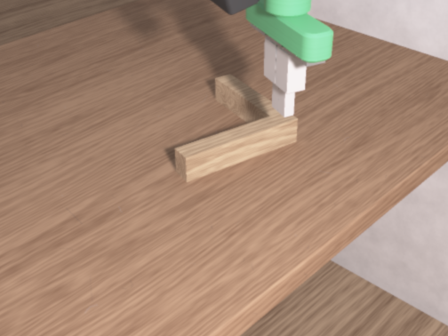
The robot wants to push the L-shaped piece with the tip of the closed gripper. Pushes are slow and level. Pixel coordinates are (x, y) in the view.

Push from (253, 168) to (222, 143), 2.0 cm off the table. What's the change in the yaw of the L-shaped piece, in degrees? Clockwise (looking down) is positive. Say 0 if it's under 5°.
15
